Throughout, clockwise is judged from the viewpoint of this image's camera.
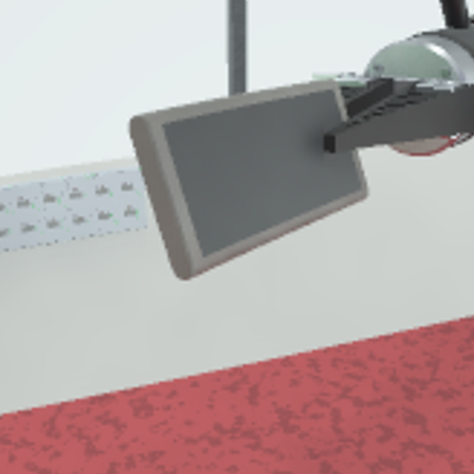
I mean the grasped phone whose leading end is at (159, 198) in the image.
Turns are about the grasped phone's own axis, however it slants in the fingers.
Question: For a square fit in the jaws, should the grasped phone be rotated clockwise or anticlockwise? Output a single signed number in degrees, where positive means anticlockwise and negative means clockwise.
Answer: -19
